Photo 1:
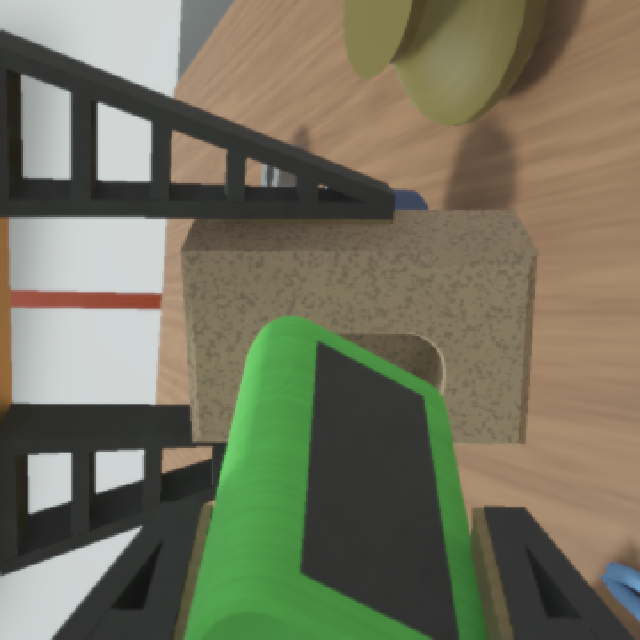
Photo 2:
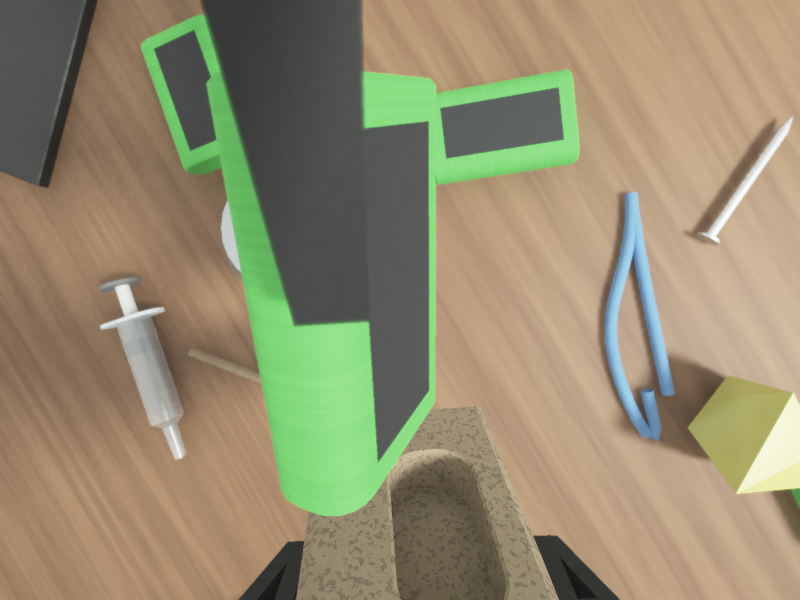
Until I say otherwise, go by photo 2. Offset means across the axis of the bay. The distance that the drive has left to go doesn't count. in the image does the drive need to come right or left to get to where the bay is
right

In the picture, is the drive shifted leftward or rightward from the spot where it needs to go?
It's shifted leftward.

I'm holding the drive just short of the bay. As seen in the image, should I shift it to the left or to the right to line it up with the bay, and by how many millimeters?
To the right, 12 mm

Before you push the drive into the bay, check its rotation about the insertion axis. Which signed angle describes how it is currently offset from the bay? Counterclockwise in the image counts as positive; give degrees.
-30°

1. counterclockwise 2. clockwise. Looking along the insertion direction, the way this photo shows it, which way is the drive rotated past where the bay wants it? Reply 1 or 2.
2

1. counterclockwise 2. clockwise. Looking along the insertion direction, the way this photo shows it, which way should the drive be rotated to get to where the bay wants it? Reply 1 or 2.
1

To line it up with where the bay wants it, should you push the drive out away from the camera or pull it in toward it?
Push out

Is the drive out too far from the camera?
No

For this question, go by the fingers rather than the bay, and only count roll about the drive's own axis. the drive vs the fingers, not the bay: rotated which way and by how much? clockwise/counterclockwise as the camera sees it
clockwise, 30°
